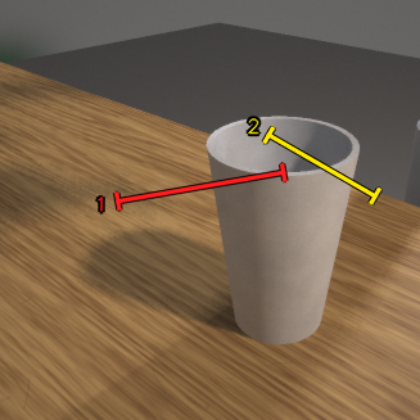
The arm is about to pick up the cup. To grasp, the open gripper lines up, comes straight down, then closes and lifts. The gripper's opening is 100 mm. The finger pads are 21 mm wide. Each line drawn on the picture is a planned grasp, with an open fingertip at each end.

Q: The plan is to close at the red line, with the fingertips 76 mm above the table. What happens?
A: A finger hits the cup on the way in.
